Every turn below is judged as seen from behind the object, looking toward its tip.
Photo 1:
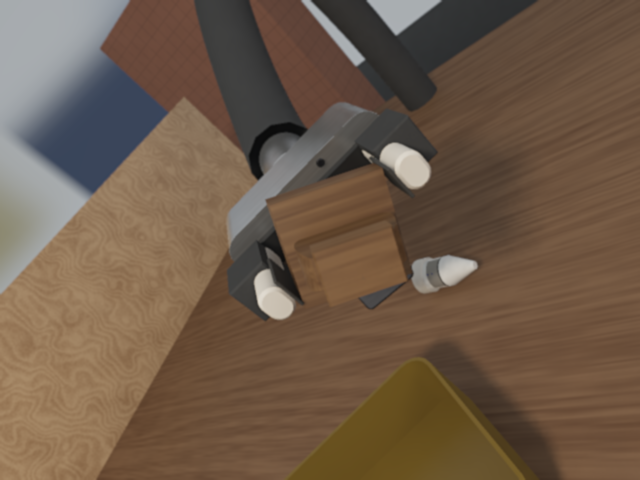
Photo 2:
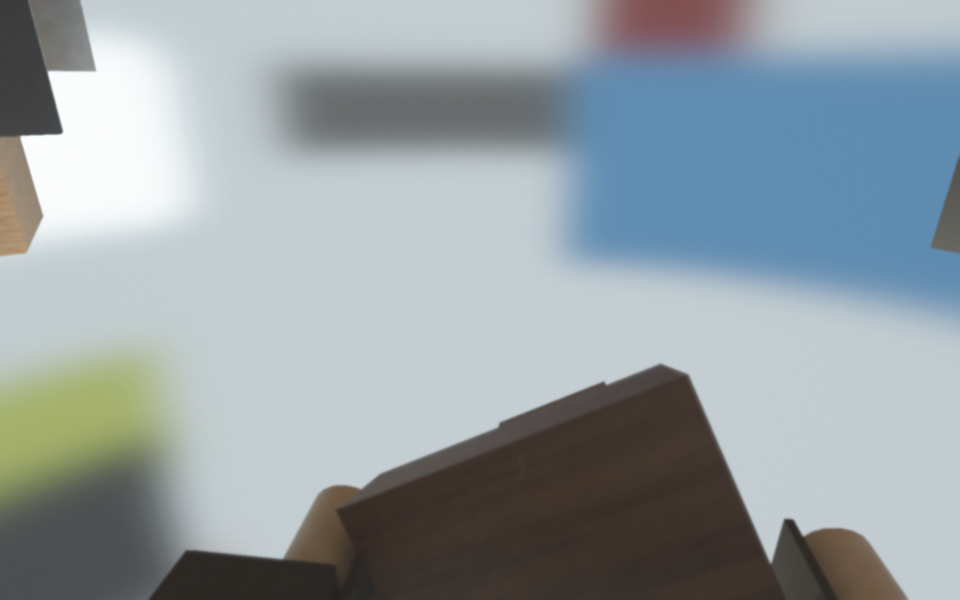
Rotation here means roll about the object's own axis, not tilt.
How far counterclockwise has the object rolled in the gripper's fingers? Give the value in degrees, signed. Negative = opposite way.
27

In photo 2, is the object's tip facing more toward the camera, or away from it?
away
